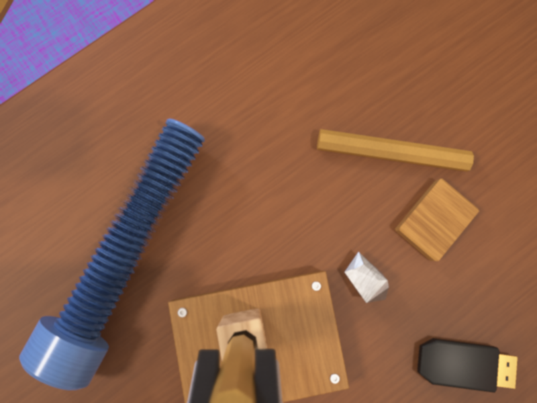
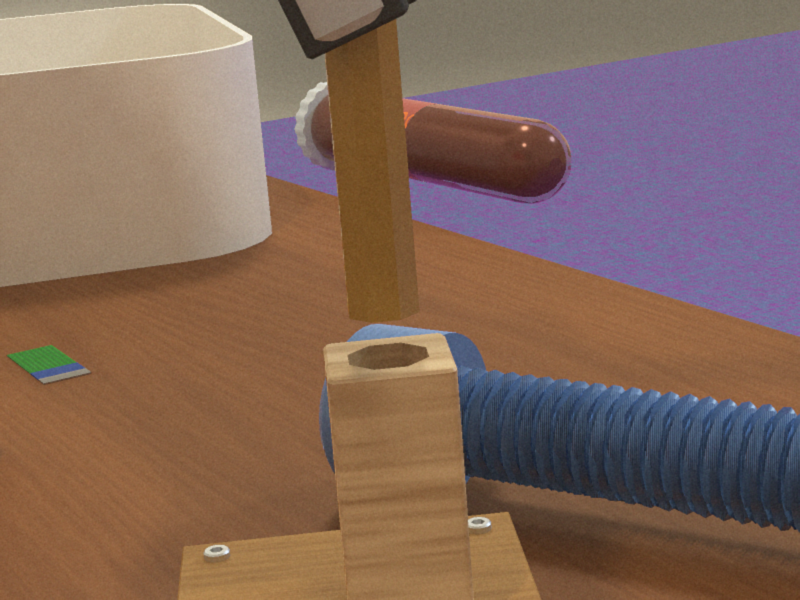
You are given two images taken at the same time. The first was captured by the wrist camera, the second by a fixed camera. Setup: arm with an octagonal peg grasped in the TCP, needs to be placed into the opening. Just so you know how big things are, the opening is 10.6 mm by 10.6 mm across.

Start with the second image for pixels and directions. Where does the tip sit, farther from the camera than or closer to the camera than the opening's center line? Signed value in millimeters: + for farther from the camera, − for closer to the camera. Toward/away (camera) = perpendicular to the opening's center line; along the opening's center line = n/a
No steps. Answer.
0.7

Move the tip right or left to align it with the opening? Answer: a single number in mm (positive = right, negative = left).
0.1
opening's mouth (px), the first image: (242, 345)
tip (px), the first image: (240, 349)
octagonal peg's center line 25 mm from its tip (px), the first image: (238, 364)
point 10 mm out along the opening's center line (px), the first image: (242, 350)
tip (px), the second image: (383, 311)
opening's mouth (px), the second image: (387, 355)
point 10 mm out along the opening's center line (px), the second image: (381, 283)
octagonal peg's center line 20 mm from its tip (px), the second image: (370, 162)
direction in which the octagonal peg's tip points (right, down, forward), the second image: [0.08, 0.96, 0.27]
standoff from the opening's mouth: 5.9 mm
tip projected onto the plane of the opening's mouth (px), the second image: (387, 354)
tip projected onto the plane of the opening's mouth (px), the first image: (241, 346)
